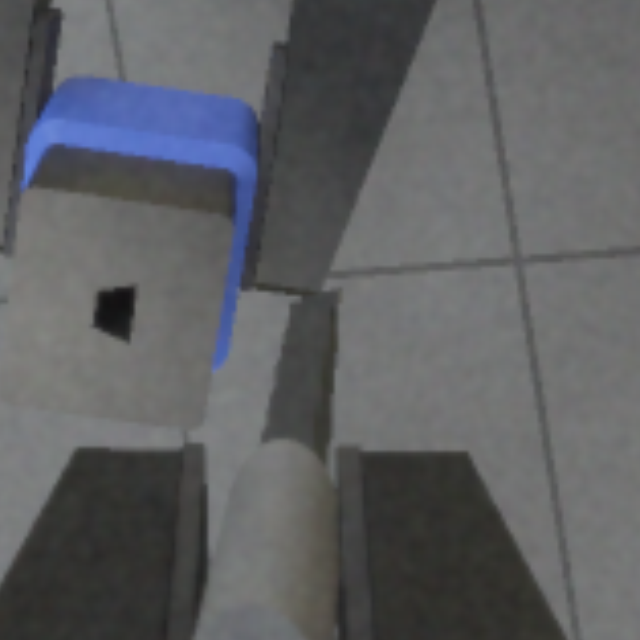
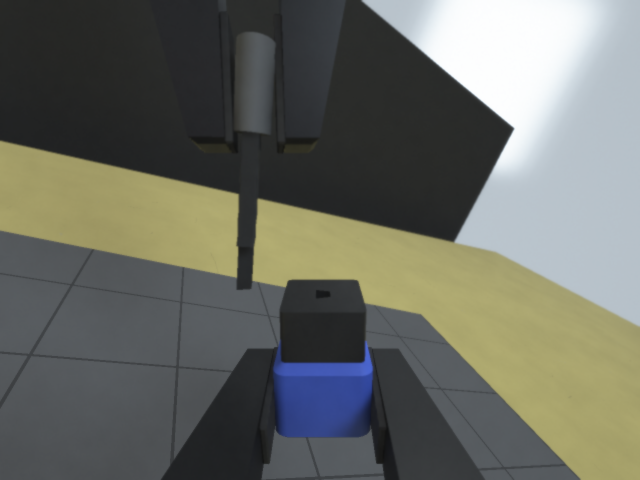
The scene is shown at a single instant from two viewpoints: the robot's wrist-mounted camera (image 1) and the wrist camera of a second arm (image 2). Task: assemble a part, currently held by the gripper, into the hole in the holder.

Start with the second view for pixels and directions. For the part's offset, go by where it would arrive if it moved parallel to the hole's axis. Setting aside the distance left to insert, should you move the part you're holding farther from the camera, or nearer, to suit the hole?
Farther
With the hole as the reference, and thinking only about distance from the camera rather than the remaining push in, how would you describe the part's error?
Closer to the camera than the target
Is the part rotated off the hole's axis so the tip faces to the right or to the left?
left
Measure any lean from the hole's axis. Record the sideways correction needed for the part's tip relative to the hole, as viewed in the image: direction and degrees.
Right, 5.6°
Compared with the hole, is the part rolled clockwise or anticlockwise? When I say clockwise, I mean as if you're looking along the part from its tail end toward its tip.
anticlockwise
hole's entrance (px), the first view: [114, 311]
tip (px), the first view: [320, 315]
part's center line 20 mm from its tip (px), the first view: [297, 451]
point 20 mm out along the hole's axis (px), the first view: [79, 446]
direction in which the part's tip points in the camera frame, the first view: [0.10, -0.25, 0.96]
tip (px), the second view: [244, 286]
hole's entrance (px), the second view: [323, 294]
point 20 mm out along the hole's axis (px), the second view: [323, 198]
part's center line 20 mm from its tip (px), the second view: [249, 184]
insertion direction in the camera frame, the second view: [0.00, 0.97, 0.23]
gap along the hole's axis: 0.31 cm
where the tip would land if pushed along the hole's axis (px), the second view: [245, 300]
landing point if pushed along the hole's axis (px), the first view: [319, 297]
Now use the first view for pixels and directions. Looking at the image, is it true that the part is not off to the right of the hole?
No
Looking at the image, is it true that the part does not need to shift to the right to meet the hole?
Yes
